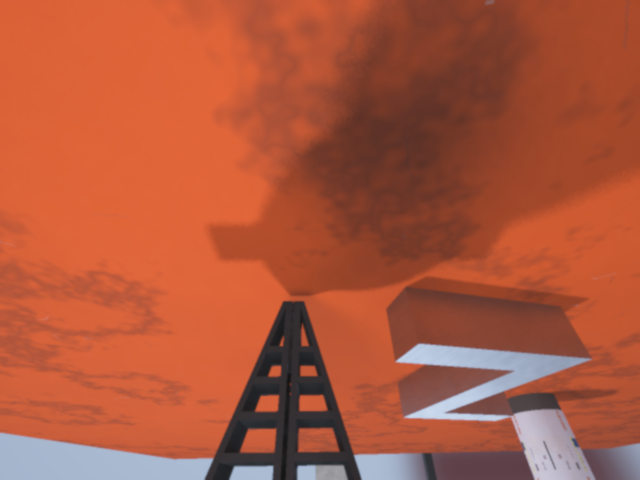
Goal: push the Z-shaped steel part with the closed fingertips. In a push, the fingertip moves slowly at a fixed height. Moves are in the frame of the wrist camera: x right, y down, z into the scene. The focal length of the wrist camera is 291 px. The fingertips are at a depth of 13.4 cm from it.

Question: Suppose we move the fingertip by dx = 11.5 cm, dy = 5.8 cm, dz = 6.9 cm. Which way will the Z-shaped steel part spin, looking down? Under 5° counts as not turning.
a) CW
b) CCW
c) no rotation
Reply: c

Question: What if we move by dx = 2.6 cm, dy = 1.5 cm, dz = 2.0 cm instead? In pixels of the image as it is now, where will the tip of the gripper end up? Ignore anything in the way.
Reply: (346, 329)
